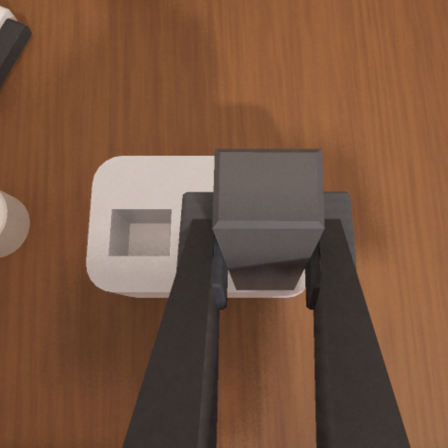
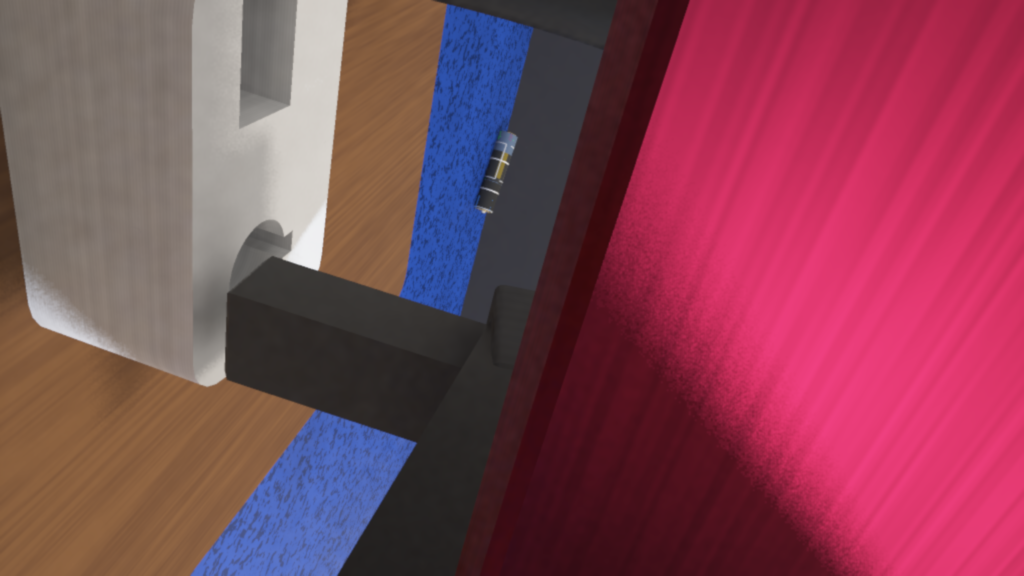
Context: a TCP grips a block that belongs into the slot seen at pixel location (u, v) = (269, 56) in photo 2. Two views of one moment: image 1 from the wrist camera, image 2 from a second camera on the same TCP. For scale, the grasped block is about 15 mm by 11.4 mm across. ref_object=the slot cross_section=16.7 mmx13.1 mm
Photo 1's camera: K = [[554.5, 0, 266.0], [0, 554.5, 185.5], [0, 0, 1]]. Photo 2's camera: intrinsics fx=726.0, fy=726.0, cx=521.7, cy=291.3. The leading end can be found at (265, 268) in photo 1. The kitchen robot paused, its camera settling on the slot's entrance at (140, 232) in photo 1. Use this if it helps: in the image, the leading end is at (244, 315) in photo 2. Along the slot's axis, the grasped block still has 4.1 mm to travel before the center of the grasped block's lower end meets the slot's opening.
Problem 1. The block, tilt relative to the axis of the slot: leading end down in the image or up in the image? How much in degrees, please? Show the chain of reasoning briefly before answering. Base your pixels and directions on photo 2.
Leading end at (244, 315)
30 mm back along its center line: (440, 379)
If it were straight, that would be at (437, 383)
The difference has a component of 3.6 px up in the image
At about 7.06 px/mm, that's 3.6 / 7.06 = 0.5 mm
Its rear end leans asin(0.5 / 30) = 1° that way, so its leading end points down in the image
Answer: 1° down

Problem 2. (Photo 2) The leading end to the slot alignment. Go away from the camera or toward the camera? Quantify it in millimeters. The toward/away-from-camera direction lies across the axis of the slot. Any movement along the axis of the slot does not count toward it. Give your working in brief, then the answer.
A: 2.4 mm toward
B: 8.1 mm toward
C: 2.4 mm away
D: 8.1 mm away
Photo 2: leading end at (244, 315), slot at (269, 56)
Photo 1: leading end at (265, 268), slot at (140, 232)
Let g be the gap along the axis, d the offset away from photo 2's camera, and s the offset downward in photo 2
s ≈ 35.0 mm
In photo 2 it looks 4.3 mm out along the axis: 0.88 g + 0.47 d - 0.09 s = 4.3
In photo 1 it looks -12.2 mm across the axis (down is positive): -0.99 d - 0.12 s = -12.2
Solving: g = 4.2 mm, d = 8.1 mm
Answer: B

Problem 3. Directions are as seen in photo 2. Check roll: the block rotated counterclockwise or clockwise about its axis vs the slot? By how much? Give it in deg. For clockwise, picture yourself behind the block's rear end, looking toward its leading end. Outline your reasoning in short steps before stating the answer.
Across its leading end, its midline runs from (242, 351) to (246, 276)
Matched to the slot, that would run from (242, 351) to (246, 276)
So it's rolled about 0°
Answer: 0°

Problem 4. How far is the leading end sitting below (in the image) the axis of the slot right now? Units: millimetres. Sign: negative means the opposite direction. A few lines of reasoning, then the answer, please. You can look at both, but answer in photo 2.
Leading end at (244, 315), slot at (269, 56)
Gap along the axis ≈ 4.1 mm
Pushed straight in, it lands at (218, 306)
Its miss has a component of 252.2 px down in the image
Scale that way ≈ 7.2 px/mm
Offset = 252.2 / 7.2 = 35.0 mm
Answer: 35.0

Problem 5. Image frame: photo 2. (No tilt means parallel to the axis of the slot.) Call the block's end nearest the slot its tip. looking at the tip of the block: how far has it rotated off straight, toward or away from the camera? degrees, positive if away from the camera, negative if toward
-2°

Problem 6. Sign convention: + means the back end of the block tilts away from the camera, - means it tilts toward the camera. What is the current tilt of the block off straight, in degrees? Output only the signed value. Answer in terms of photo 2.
+2
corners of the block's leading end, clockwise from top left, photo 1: (240, 250), (290, 250), (290, 287), (239, 287)
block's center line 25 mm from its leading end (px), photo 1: (265, 251)
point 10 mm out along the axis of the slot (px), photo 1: (131, 226)
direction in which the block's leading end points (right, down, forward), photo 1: [-0.01, 0.29, 0.96]
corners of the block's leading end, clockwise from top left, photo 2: (227, 293), (263, 261), (258, 334), (224, 370)
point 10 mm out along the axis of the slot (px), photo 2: (338, 78)
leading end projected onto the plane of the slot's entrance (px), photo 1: (265, 270)
